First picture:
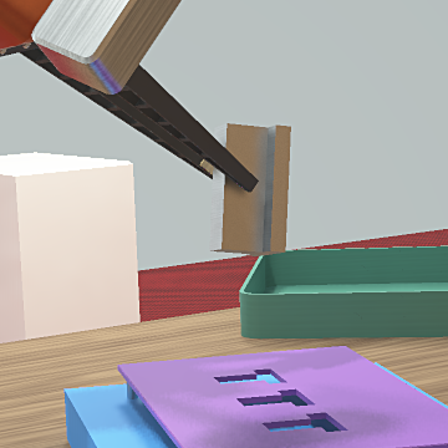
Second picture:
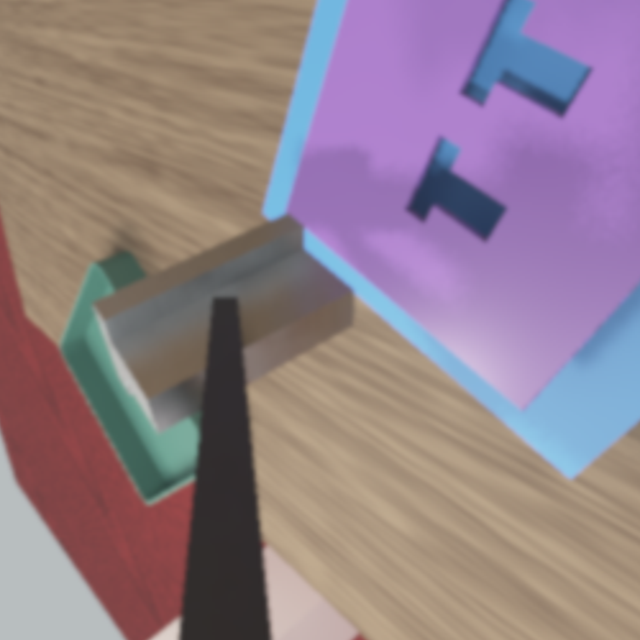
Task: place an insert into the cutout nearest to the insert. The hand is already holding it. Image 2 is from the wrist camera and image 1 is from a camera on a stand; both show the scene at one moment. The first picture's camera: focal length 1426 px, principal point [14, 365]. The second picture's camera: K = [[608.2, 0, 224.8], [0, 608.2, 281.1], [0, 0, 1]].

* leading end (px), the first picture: [243, 252]
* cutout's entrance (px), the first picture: [247, 377]
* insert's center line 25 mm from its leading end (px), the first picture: [246, 194]
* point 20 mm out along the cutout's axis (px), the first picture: [246, 332]
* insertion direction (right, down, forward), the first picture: [0.06, 0.97, 0.22]
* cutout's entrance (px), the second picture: [457, 198]
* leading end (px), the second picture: [320, 278]
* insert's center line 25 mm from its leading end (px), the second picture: [235, 322]
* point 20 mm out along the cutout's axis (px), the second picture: [416, 219]
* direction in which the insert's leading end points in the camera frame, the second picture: [0.86, -0.42, 0.31]
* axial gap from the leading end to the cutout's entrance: 53.8 mm
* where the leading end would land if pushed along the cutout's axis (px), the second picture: [443, 215]
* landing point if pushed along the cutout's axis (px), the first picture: [247, 374]
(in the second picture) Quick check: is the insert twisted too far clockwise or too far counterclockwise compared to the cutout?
counterclockwise
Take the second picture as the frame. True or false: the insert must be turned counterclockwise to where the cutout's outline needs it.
False
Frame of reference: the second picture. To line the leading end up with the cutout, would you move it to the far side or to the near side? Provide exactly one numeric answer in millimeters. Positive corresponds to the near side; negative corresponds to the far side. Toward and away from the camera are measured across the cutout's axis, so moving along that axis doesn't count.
+6.9
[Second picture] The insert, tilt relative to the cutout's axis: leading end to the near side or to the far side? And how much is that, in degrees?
near side, 14.5 degrees
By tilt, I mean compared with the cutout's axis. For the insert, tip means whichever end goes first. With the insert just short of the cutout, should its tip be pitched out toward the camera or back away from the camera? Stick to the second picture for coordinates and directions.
Back away from the camera
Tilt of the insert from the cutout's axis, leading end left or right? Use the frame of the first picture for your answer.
left
